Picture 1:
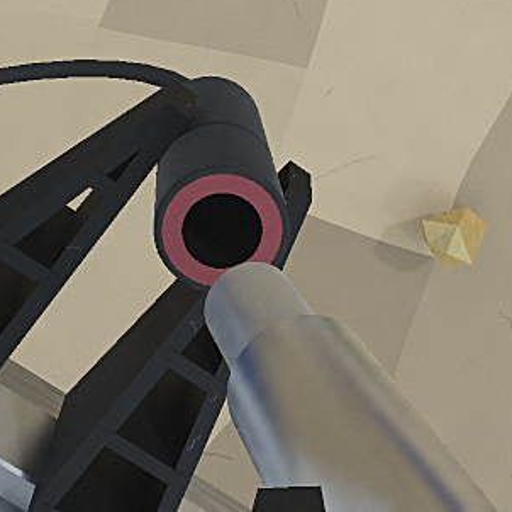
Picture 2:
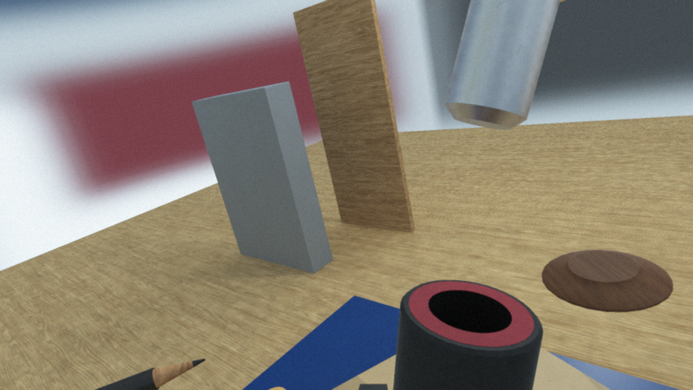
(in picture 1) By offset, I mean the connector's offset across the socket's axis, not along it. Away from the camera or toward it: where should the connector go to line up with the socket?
Away from it

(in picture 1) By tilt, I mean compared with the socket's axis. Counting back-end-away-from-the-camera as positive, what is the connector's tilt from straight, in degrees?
2 degrees

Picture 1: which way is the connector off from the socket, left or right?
right

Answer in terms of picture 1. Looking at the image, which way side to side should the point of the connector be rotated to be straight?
Right

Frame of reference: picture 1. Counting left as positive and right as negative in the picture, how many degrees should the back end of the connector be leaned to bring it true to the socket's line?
13°
